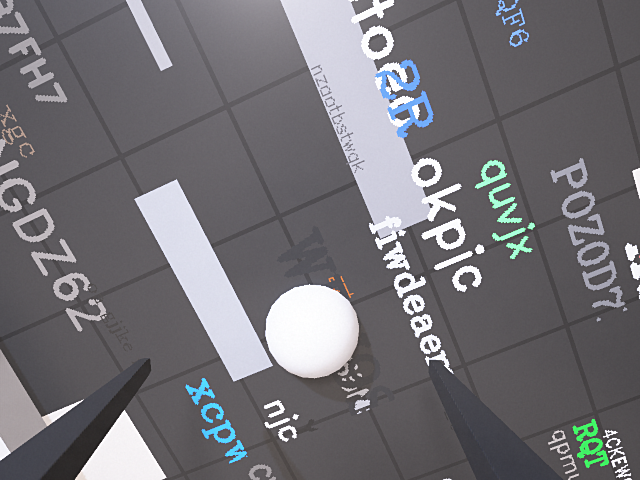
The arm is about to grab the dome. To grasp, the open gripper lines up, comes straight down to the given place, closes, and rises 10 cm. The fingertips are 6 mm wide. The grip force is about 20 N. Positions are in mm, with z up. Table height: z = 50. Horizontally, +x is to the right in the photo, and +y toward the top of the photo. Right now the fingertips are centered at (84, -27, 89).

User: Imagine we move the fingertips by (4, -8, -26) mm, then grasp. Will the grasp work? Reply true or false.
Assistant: false

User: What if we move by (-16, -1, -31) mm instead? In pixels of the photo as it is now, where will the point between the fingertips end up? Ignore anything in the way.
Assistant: (256, 328)
